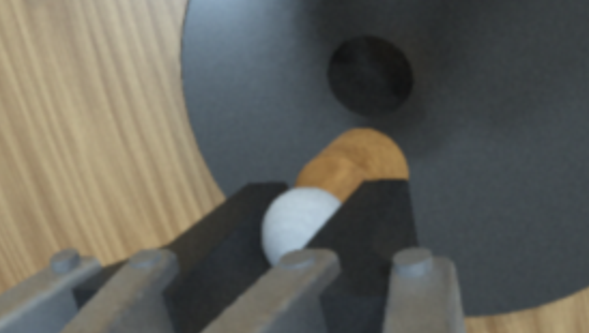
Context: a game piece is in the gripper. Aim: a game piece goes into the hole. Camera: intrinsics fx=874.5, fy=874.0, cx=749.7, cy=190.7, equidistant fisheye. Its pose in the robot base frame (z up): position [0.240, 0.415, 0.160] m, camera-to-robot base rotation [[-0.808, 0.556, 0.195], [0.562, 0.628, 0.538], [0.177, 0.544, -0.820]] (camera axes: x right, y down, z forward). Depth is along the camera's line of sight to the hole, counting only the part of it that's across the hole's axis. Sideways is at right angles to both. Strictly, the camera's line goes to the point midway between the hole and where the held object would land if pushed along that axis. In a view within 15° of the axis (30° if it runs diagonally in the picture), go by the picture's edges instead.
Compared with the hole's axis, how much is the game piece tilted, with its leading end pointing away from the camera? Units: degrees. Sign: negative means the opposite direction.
6

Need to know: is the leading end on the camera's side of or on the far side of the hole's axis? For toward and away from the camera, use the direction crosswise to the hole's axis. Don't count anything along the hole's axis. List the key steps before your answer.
Leading end at (367, 170), hole at (369, 77)
Gap along the axis ≈ 11.8 mm
Pushed straight in, it lands at (379, 137)
Its miss has a component of 51.7 px away from the camera
Scale that way ≈ 4.7 px/mm
Offset = 51.7 / 4.7 = 11.0 mm
Answer: far side

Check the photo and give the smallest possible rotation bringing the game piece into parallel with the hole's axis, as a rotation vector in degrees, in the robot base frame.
[-14, 0, 0]

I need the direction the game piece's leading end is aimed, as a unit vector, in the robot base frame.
[0.01, 0.23, -0.97]

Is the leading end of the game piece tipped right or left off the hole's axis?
right

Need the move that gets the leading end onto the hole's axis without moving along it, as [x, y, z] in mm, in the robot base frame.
[-7.8, -9.8, 0.0]

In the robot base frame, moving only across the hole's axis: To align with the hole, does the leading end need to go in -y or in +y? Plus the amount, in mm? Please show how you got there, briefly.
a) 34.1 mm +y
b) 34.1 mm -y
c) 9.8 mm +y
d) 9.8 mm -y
Move right ≈ -6.0 mm, along [-0.39, 0.92, 0.00]
Move away from the camera ≈ -11.0 mm, along [0.92, 0.39, 0.00]
y: -6.0 × 0.92 + -11.0 × 0.39 = -9.8 mm
Answer: d

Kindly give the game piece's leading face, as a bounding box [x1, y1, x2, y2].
[330, 130, 406, 209]

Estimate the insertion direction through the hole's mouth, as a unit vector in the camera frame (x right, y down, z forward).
[-0.18, -0.54, 0.82]
